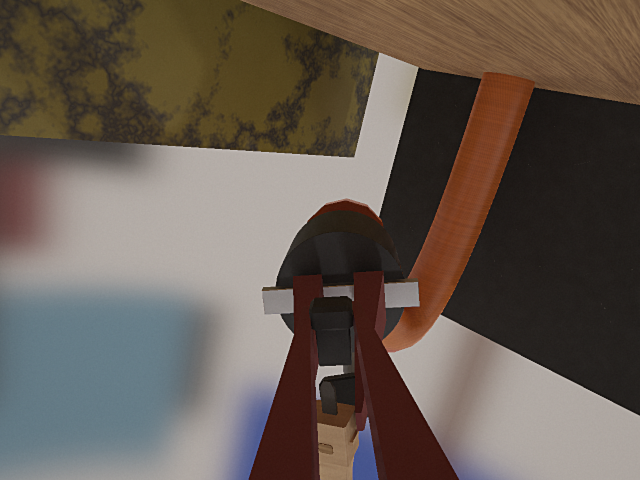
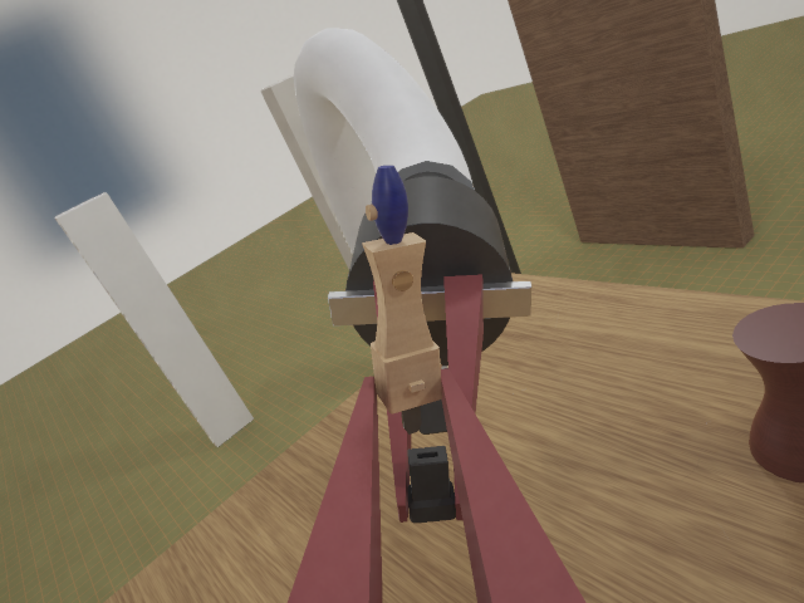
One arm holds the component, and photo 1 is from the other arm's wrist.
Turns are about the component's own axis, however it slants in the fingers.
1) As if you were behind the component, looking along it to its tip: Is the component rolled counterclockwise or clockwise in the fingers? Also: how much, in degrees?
Counterclockwise, 19°

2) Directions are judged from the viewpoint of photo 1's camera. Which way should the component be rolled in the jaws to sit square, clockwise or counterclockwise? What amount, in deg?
Counterclockwise, 19°

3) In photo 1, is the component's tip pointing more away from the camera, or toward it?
Toward

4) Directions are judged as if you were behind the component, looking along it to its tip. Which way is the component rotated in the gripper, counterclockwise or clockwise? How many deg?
Counterclockwise, 19°

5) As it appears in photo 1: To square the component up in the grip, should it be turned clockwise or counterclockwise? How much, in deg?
Counterclockwise, 19°
